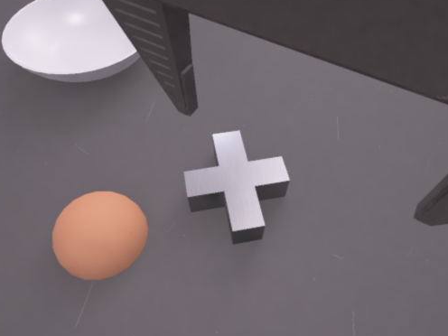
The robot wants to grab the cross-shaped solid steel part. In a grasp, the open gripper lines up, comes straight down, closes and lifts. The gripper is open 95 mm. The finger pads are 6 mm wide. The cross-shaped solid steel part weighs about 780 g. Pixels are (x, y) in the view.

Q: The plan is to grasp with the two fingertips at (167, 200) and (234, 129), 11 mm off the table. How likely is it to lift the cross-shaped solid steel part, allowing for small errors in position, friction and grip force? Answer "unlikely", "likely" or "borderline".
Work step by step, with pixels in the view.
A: Way in: clear.
The fingers overlap it by 15 mm from their tips.
They meet a corner or a slope.
That's too steep for friction to hold.
Answer: unlikely
